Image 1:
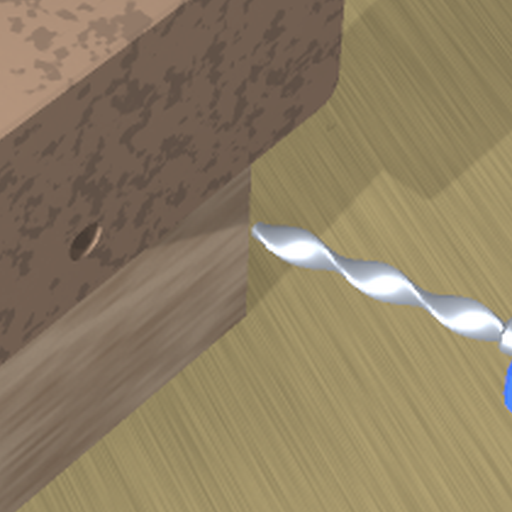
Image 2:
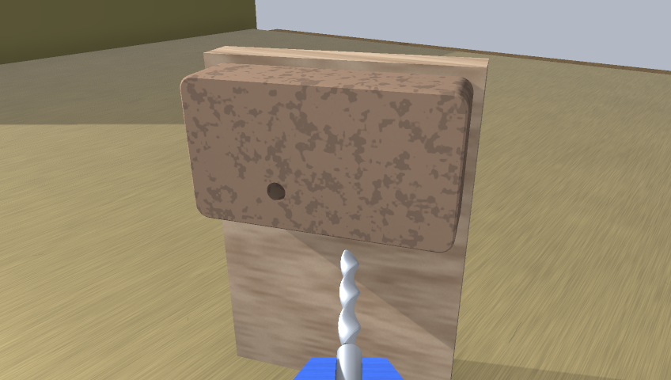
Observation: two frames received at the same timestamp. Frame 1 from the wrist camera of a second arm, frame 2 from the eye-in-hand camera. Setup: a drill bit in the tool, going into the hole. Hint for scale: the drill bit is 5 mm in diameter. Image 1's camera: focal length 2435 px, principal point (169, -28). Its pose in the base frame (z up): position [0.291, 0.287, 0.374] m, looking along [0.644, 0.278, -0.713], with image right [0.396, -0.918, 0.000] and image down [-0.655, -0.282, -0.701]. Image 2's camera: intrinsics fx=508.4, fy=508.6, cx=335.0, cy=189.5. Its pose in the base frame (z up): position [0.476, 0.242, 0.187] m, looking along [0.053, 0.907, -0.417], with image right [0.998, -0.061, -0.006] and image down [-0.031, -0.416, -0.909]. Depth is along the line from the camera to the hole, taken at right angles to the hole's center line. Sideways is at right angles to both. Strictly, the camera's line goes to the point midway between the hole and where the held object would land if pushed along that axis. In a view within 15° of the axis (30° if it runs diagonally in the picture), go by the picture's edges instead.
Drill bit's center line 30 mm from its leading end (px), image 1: (460, 314)
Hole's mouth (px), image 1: (85, 241)
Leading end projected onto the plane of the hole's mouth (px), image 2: (358, 241)
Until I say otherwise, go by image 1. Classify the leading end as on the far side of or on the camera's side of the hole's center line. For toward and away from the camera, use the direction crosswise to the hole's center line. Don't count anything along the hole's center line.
Far side
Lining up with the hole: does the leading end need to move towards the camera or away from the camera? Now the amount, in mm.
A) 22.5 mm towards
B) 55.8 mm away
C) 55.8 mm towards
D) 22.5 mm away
A
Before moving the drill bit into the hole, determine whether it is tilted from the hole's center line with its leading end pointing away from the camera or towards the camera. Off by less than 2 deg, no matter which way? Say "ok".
Towards
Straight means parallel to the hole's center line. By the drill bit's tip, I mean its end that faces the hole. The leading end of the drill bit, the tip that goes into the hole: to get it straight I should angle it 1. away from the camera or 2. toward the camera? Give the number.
1
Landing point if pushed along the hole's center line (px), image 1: (213, 196)
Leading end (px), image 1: (257, 229)
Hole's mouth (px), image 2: (276, 191)
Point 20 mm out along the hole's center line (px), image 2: (243, 224)
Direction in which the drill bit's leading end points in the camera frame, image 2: [0.03, -0.41, 0.91]
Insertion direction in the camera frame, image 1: [-0.71, -0.50, 0.49]
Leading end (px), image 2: (350, 256)
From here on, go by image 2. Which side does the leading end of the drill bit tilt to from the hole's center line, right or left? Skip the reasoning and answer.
Left
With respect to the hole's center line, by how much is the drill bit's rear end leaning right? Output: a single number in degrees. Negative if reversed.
13
